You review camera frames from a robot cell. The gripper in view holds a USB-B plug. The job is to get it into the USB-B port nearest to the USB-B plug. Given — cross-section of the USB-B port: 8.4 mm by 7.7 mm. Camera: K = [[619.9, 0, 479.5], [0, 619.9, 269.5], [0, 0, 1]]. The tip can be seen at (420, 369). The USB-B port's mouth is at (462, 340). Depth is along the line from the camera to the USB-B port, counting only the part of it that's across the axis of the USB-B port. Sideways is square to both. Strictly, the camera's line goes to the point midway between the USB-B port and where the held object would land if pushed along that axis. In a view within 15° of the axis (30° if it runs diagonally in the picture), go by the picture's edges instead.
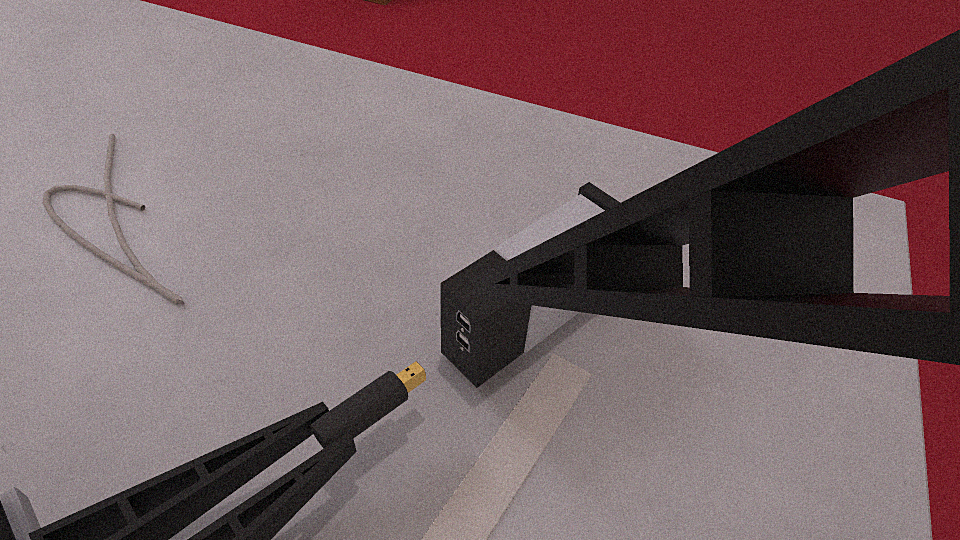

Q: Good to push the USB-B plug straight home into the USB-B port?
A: Yes. It's lined up and straight, so slide it straight in.

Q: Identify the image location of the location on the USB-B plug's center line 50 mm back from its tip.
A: (322, 437)

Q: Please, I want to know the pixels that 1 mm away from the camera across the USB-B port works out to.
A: 0.9

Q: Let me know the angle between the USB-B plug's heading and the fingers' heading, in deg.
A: 0.0°

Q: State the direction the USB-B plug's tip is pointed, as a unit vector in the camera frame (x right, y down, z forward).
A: [0.74, -0.47, 0.47]

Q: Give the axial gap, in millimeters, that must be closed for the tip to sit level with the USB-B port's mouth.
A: 25 mm

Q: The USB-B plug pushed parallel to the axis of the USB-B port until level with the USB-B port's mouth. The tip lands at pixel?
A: (462, 340)

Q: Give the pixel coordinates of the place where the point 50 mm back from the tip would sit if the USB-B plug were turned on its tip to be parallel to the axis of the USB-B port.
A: (322, 437)

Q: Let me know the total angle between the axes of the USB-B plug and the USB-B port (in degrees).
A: 0.1°
